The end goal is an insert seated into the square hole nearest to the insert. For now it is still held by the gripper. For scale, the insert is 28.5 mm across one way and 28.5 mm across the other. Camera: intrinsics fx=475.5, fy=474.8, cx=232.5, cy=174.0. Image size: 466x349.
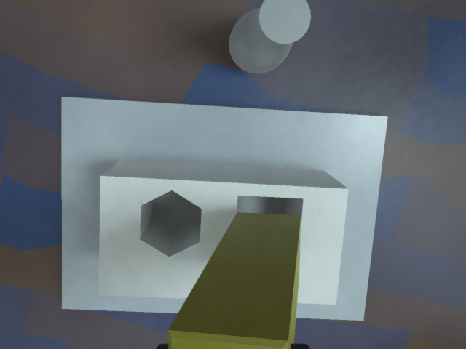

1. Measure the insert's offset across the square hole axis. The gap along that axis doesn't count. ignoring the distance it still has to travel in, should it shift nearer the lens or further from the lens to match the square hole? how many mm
nearer the lens, 3 mm

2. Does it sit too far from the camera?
Yes.

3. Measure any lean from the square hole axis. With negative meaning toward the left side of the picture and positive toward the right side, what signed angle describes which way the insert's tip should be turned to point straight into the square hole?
-11°

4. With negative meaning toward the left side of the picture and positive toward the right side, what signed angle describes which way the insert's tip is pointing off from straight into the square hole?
+11°

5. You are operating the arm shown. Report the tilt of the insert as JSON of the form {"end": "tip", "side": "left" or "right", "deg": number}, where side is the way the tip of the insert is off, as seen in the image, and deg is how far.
{"end": "tip", "side": "right", "deg": 11}

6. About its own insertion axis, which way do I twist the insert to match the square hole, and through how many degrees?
Clockwise, through 3 degrees.

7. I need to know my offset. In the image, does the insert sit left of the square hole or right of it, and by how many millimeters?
Left of it, 2 mm
